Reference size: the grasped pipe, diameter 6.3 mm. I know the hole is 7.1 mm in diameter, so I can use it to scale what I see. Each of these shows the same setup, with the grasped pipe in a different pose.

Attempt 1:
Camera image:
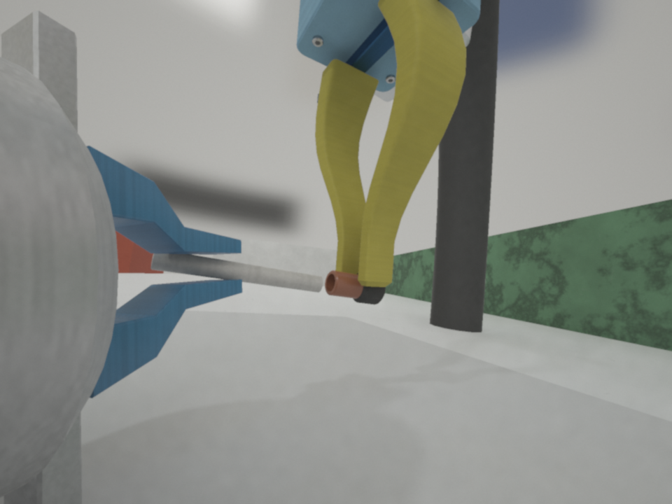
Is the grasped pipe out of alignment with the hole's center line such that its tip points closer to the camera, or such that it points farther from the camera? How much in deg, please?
2 degrees closer
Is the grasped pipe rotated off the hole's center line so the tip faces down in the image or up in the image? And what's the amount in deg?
0 degrees
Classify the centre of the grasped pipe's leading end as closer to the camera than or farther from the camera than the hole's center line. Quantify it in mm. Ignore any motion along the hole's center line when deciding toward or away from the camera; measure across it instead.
0.0 mm
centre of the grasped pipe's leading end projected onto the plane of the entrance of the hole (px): (329, 285)

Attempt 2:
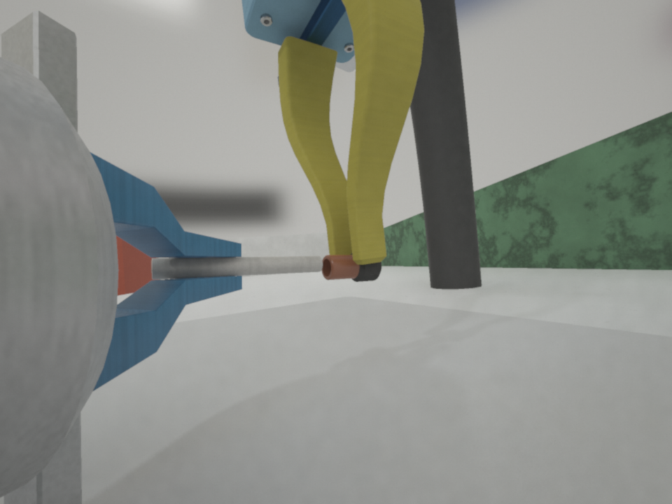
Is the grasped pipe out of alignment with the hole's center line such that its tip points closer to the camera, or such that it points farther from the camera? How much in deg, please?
0 degrees
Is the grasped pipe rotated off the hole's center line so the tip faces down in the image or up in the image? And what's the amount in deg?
0 degrees
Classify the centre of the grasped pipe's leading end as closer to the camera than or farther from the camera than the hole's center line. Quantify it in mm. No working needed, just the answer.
0.7 mm farther
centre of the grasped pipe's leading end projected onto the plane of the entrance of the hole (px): (325, 263)

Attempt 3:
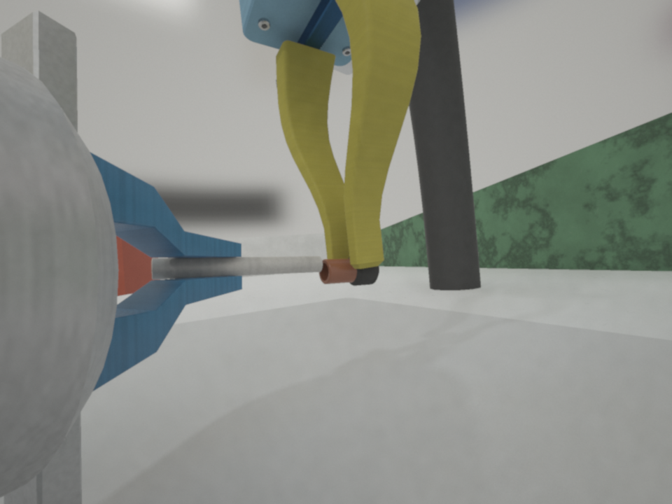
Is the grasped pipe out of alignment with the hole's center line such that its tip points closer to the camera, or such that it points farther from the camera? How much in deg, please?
0 degrees
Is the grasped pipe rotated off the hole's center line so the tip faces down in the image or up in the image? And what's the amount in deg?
0 degrees
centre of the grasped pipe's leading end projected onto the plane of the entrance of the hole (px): (323, 263)

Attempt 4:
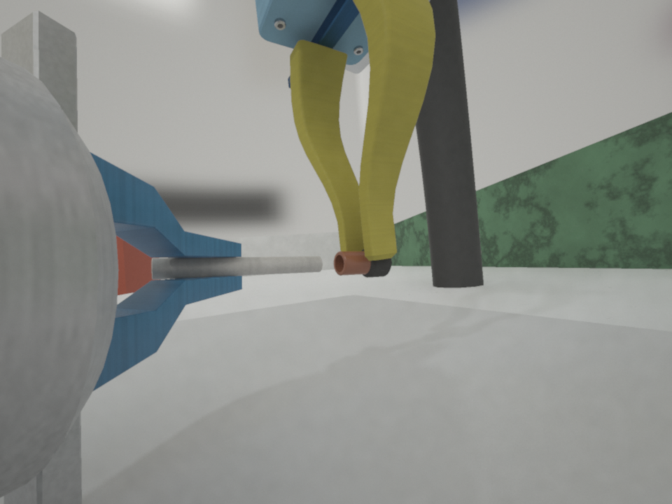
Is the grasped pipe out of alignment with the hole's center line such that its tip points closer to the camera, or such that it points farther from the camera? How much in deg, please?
0 degrees
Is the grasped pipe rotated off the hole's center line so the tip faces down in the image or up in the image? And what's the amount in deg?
0 degrees
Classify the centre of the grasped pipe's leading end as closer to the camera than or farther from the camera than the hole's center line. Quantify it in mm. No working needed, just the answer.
0.0 mm
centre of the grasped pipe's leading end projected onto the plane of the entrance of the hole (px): (339, 263)

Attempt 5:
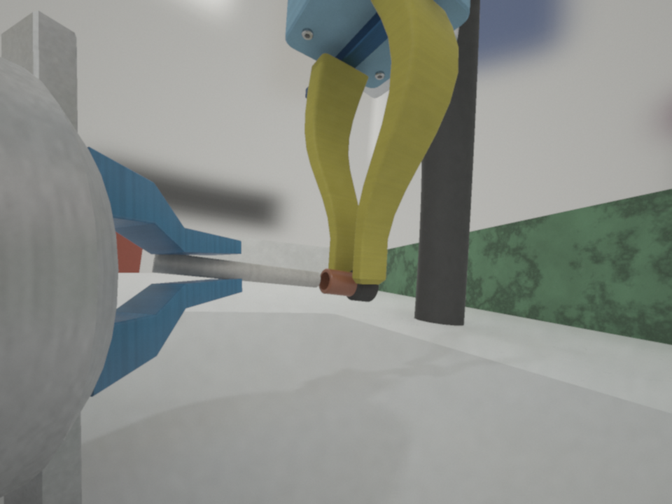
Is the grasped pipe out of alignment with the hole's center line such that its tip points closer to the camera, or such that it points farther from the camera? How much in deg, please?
1 degree farther
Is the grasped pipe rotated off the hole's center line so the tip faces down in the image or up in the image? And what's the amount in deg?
1 degree up
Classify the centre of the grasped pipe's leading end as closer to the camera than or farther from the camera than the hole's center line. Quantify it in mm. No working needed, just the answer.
3.5 mm farther
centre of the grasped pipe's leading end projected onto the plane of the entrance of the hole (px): (320, 280)

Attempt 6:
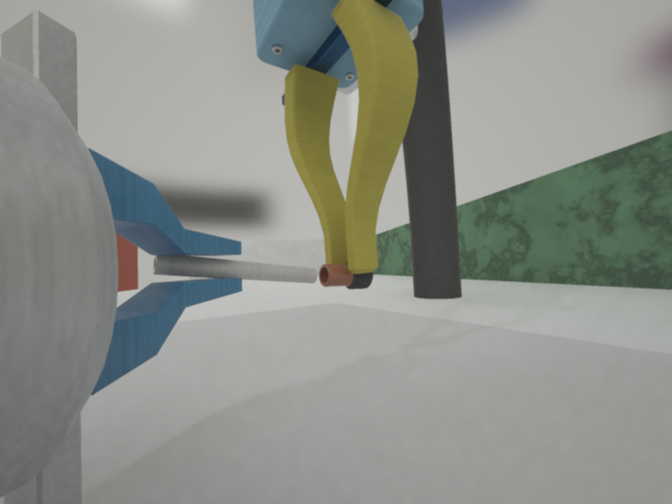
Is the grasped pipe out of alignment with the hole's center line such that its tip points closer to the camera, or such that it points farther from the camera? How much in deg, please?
5 degrees farther
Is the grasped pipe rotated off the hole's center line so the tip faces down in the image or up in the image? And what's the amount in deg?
4 degrees down
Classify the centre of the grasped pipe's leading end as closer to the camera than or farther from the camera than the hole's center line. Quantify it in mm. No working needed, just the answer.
4.4 mm closer
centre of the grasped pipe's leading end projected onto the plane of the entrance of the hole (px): (329, 275)

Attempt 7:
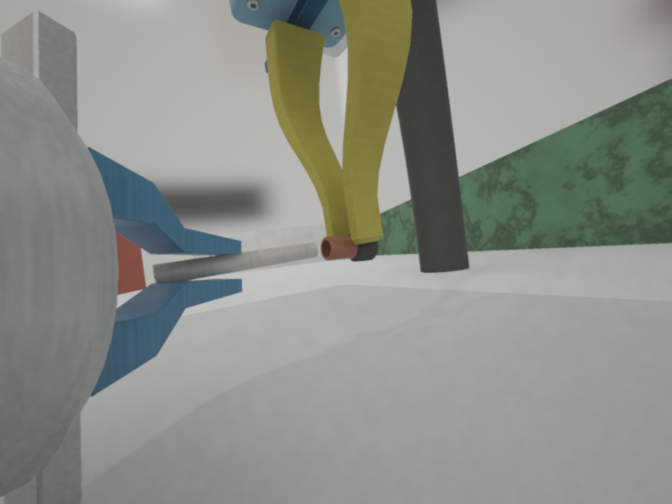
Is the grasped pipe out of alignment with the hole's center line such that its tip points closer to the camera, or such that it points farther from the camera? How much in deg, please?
4 degrees farther
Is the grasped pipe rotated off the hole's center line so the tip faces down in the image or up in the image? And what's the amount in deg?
5 degrees up
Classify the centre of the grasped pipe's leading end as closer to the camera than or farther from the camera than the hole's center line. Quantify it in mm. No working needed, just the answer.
1.4 mm farther
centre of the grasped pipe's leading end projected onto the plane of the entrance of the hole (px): (324, 249)

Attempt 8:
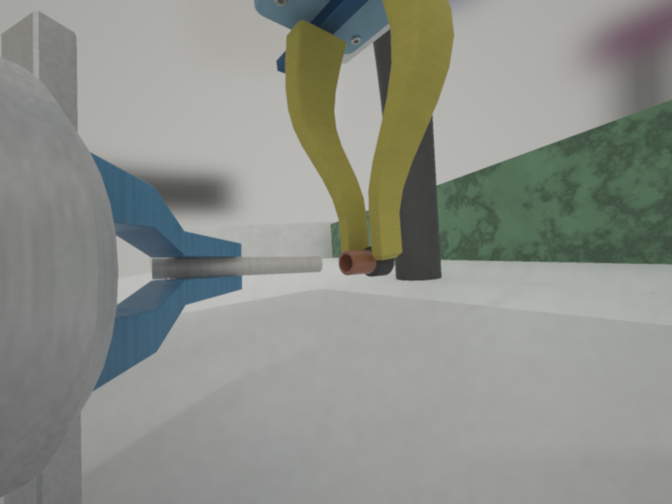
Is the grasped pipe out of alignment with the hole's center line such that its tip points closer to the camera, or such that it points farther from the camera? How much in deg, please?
10 degrees closer
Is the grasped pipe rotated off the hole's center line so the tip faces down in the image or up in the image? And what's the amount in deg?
1 degree down
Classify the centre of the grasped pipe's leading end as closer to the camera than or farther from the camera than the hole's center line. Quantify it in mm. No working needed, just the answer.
5.9 mm farther
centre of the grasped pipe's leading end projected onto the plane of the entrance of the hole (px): (336, 263)
